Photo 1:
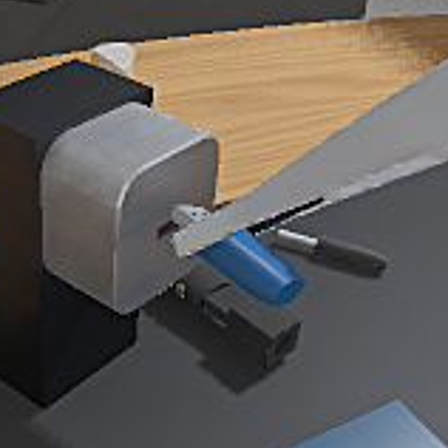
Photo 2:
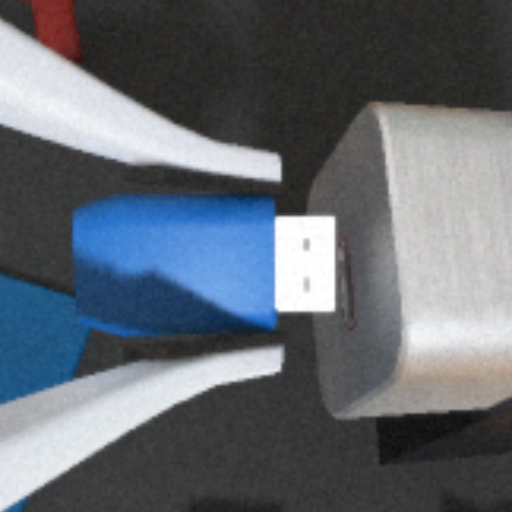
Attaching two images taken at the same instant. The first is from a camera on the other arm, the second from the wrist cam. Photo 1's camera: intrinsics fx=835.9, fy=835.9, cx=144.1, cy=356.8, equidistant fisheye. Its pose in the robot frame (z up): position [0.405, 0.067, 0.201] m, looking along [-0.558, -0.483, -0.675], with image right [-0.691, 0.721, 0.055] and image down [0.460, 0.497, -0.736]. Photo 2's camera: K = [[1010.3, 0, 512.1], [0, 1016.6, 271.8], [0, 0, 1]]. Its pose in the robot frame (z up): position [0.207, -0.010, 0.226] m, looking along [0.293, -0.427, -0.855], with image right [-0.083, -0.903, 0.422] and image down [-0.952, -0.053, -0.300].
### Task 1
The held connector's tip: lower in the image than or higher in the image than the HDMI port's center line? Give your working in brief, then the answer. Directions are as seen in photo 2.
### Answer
Tip at [334, 261], HDMI port at [346, 285]
Gap along the axis ≈ 3.9 mm
Pushed straight in, it lands at [358, 261]
Its miss has a component of 23.5 px up in the image
Scale that way ≈ 6.32 px/mm
Offset = 23.5 / 6.32 = 3.7 mm
Answer: higher
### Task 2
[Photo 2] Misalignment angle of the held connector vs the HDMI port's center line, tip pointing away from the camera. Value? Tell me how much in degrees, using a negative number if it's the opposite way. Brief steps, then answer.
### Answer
If it were straight, the held connector would be seen about 74° from end-on
It's seen about 84° from end-on
Its tail end leans 84 - 74 = 10° farther from the camera, so its tip points closer to the camera
Answer: -10
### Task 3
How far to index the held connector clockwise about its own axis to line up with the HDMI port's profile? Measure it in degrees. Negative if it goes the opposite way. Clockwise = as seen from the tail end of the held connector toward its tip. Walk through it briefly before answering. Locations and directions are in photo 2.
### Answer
Across its tip, its midline runs from [333, 216] to [334, 306]
Matched to the HDMI port, that would run from [331, 219] to [336, 305]
So it's rolled about 27° clockwise
Answer: -27
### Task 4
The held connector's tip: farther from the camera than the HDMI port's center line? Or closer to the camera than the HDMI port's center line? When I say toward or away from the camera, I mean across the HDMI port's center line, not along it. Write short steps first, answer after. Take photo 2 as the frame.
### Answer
Photo 2: tip at [334, 261], HDMI port at [346, 285]
Photo 1: tip at [183, 212], HDMI port at [174, 226]
Let g be the gap along the axis, d the offset away from photo 2's camera, and s the offset downward in photo 2
s ≈ -3.7 mm
In photo 2 it looks 1.8 mm out along the axis: 0.96 g + 0.29 d = 1.8
In photo 1 it looks -4.5 mm across the axis (down is positive): 0.93 d - 0.37 s = -4.5
Solving: g = 3.8 mm, d = -6.3 mm
Answer: closer
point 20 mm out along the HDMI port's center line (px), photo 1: [233, 256]
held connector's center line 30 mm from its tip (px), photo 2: [127, 265]
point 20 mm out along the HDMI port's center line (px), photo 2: [219, 286]
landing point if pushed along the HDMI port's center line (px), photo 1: [172, 206]
